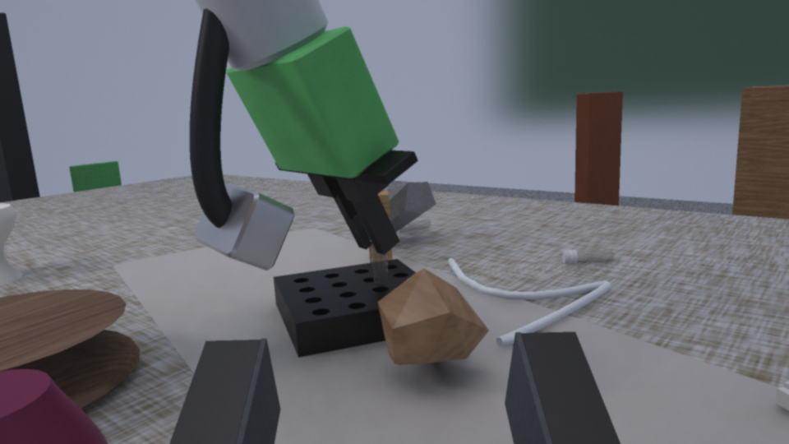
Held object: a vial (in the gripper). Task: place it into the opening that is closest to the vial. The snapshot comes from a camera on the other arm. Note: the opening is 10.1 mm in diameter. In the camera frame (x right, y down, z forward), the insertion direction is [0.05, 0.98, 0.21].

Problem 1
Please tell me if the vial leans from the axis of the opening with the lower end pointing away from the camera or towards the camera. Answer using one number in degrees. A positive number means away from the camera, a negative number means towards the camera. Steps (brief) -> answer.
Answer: Lower end at (381, 285)
10 mm back along its center line: (380, 270)
If it were straight, that would be at (380, 270)
The difference has a component of 0.0 px towards the camera
At about 0.49 px/mm, that's 0.0 / 0.49 = 0.0 mm
Its top leans asin(0.0 / 10) = 0° that way
Answer: 0

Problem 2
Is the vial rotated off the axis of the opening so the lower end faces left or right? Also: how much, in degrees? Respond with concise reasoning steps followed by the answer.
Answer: Lower end at (381, 285)
10 mm back along its center line: (380, 270)
If it were straight, that would be at (380, 270)
The difference has a component of 0.0 px left
At about 1.66 px/mm, that's 0.0 / 1.66 = 0.0 mm
Its top leans asin(0.0 / 10) = 0° that way
Answer: 0°

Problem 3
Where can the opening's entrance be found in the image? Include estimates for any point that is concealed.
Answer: (380, 289)

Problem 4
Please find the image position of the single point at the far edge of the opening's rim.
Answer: (380, 286)

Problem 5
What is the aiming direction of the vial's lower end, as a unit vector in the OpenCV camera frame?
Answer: [0.05, 0.98, 0.21]

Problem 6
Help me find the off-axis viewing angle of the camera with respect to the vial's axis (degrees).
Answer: 71°

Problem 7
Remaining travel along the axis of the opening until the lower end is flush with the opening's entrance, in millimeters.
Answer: 2.1 mm

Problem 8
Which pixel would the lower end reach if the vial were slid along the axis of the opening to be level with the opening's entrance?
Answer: (381, 289)
